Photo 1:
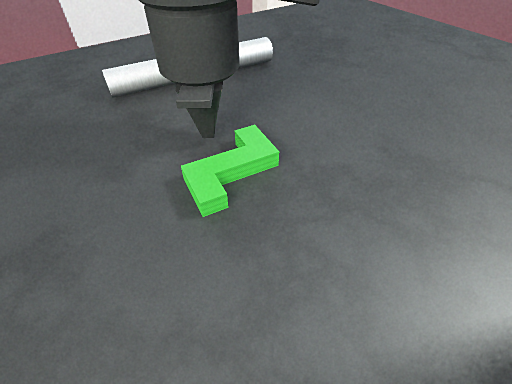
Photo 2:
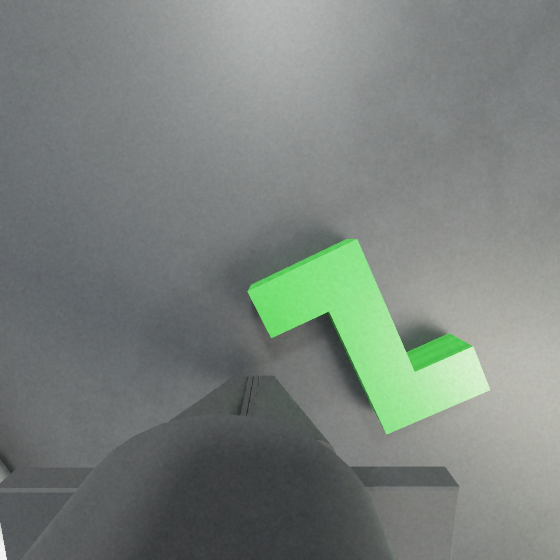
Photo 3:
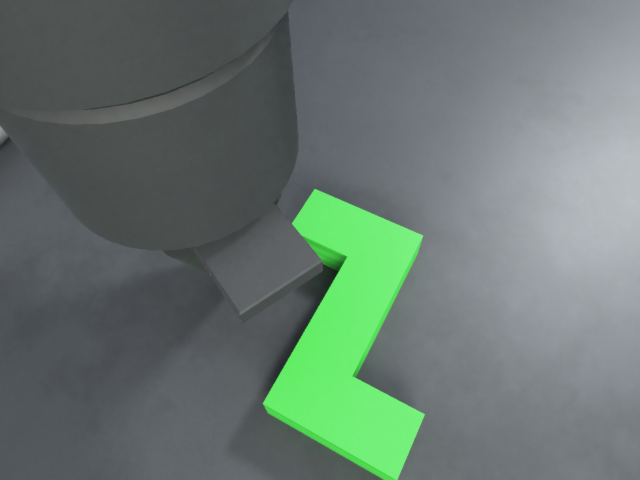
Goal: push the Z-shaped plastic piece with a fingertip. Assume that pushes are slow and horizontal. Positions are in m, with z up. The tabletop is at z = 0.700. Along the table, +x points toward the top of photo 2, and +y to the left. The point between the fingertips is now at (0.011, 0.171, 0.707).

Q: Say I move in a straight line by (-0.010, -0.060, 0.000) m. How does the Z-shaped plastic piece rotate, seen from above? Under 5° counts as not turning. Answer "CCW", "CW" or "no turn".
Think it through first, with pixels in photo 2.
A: The push goes from (253, 386) to (396, 407).
In photo 2, it goes mostly right.
The center of mass is at (366, 335).
The push's line passes below the center of mass.
Pushing right, below the center of mass, turns it counterclockwise.
Answer: CCW

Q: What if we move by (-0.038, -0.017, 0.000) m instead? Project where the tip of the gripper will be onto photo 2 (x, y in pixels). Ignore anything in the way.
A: (293, 467)

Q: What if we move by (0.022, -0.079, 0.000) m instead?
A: (448, 334)
